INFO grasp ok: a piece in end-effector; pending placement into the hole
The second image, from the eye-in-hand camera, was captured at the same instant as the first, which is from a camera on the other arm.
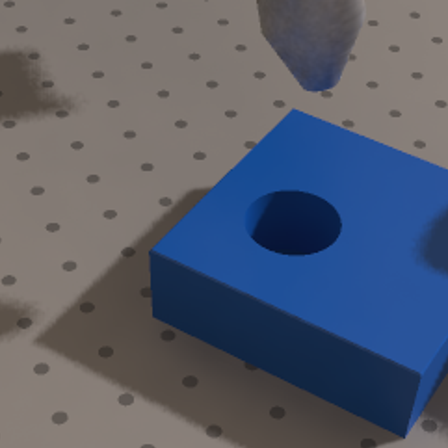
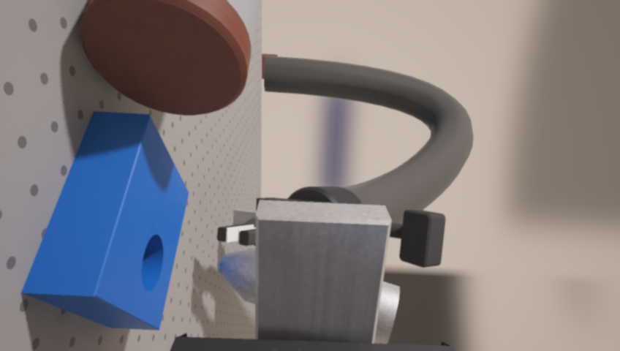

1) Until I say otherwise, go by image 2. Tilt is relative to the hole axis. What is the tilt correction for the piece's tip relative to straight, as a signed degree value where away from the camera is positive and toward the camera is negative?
-8°
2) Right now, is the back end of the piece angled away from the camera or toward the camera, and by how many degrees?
Toward the camera, 8 degrees
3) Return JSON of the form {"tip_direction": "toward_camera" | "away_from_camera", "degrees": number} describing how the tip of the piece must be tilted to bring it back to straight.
{"tip_direction": "toward_camera", "degrees": 8}
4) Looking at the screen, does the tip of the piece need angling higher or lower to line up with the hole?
Lower
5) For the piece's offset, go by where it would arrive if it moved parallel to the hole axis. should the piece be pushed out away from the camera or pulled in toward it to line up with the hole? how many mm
pushed out away from the camera, 9.4 mm
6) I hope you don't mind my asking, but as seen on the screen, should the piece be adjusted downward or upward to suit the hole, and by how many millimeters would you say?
Downward, 1.3 mm
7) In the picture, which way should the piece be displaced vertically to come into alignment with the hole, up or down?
Down
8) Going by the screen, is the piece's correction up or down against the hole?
The correction is down on the screen.
